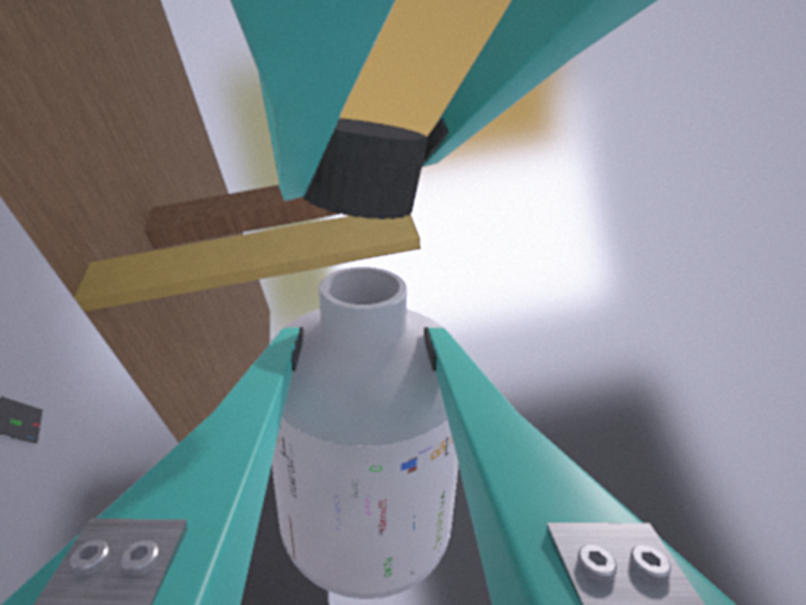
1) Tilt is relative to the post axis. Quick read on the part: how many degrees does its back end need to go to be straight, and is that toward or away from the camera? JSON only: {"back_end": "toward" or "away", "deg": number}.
{"back_end": "toward", "deg": 4}
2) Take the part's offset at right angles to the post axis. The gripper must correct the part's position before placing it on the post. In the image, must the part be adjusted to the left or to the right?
To the right
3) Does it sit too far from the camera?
Yes.
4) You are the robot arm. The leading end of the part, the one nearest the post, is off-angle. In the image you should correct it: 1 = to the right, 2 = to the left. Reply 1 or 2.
1
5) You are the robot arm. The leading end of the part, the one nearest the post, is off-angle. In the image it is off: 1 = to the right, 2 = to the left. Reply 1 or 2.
2
